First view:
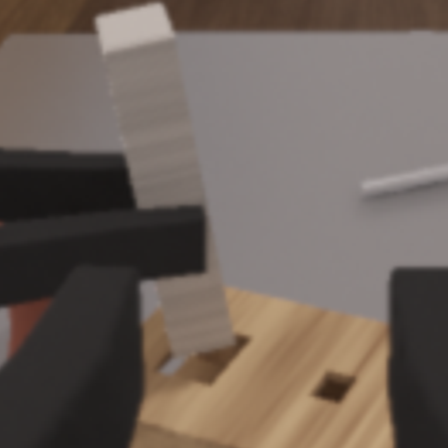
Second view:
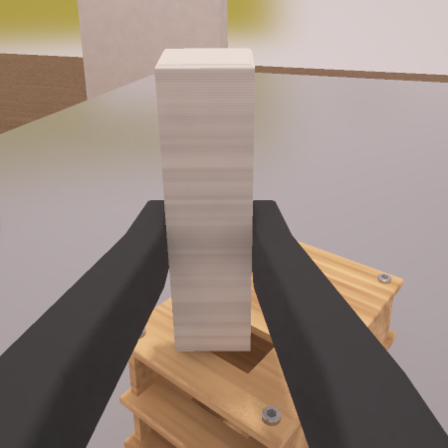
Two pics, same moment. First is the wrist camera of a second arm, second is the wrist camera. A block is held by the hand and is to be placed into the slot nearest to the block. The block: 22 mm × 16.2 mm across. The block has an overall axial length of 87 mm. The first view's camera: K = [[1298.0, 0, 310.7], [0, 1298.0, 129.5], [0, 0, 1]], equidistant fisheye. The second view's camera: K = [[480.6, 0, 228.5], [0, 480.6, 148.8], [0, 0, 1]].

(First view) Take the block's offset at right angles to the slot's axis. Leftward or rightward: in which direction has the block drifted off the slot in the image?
Leftward
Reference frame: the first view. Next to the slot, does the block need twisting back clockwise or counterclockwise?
clockwise
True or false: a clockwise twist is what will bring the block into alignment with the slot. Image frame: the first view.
True
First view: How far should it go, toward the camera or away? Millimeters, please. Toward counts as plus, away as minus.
+6.4 mm
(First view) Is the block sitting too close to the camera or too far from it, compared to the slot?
Too far
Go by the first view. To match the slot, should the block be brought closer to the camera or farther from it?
Closer
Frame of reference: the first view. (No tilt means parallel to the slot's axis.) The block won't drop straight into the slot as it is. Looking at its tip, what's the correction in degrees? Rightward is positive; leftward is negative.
-6°
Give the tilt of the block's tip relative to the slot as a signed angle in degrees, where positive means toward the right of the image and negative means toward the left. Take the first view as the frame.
+6°
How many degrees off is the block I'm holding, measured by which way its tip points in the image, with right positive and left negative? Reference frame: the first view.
6°
